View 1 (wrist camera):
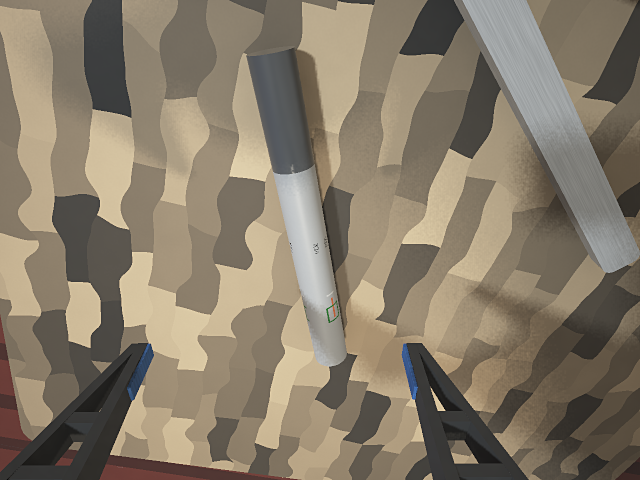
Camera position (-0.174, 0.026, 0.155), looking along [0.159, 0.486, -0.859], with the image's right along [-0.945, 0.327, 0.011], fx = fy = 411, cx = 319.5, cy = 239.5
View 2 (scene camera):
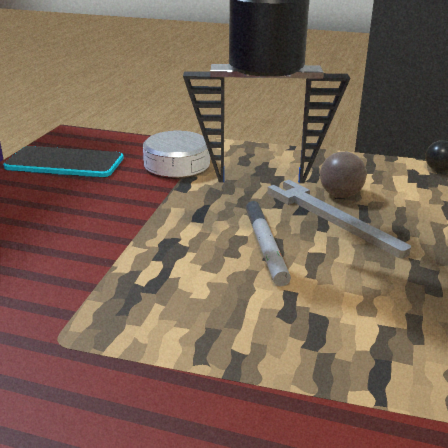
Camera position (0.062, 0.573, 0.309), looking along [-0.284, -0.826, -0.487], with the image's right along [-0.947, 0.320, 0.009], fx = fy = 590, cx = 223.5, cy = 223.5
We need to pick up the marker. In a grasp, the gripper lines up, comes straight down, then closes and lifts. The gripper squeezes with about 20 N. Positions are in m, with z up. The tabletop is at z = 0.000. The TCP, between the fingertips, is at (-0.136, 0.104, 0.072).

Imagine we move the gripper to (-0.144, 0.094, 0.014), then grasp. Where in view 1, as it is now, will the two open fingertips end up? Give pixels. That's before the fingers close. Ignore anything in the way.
(209, 215) and (390, 215)

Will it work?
No.
